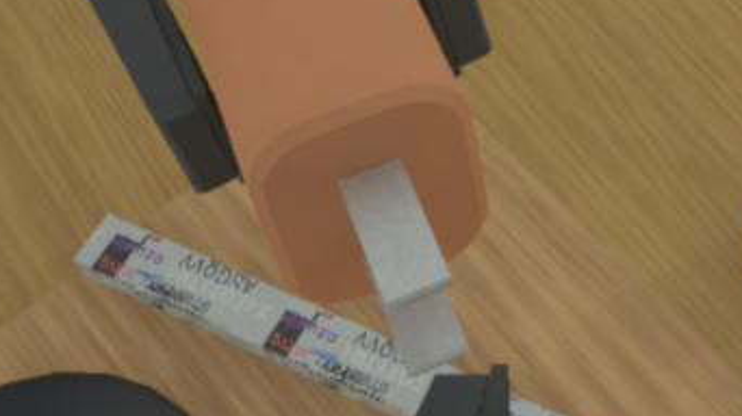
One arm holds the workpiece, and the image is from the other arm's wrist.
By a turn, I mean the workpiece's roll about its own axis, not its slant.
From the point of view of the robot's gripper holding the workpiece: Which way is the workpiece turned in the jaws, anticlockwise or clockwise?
anticlockwise
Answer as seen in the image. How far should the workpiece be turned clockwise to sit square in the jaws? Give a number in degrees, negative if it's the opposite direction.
-4.0
